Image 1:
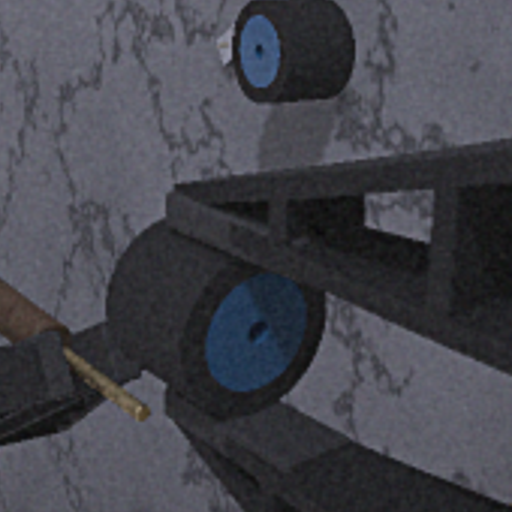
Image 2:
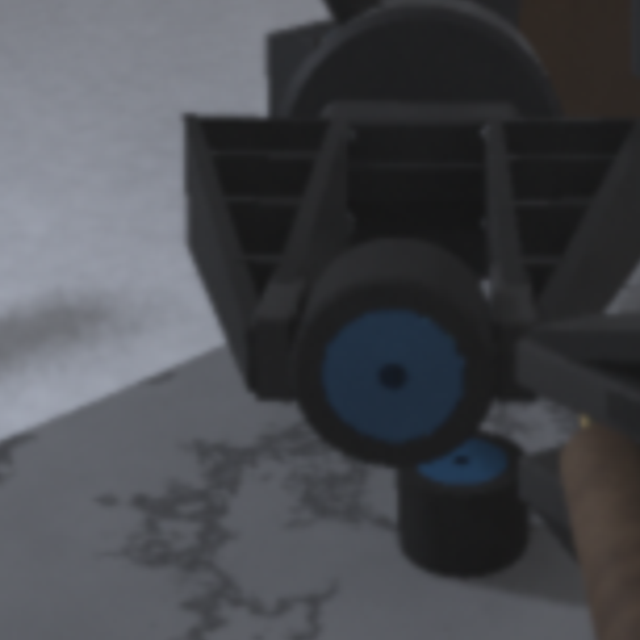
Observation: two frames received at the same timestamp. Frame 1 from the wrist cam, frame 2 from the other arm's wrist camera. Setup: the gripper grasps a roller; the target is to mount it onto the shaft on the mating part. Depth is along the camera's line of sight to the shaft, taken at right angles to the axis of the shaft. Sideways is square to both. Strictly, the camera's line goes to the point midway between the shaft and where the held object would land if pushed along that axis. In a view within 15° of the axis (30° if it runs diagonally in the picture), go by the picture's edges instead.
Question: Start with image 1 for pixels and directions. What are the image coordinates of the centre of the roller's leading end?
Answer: (175,290)

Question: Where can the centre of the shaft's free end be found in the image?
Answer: (143,414)

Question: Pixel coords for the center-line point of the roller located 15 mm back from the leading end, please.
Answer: (231,319)

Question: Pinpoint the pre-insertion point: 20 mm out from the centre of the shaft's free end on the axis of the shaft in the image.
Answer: (212,462)

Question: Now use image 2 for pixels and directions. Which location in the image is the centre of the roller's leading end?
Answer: (393,376)

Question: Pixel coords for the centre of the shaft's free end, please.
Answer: (577,355)

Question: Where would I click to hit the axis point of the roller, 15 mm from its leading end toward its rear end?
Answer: (397,341)

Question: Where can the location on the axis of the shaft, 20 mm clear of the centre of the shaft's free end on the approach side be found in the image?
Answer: (564,310)

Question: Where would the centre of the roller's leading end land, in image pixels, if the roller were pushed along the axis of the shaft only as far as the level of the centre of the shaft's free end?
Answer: (391,386)

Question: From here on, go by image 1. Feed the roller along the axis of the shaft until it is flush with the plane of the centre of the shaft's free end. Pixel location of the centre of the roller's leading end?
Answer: (163,284)

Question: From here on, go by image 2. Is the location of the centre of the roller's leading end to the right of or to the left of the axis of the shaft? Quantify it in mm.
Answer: 24.2 mm left

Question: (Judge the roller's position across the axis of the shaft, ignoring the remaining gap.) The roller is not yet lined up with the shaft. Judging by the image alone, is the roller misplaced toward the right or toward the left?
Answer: Toward the left

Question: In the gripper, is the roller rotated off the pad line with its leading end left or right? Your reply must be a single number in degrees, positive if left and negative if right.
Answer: 0.1

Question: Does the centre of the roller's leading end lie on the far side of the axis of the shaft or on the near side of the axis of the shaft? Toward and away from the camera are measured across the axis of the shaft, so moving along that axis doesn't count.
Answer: far side

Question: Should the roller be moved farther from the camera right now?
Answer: No

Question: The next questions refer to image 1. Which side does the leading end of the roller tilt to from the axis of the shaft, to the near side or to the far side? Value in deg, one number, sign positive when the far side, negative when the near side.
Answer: 0.0
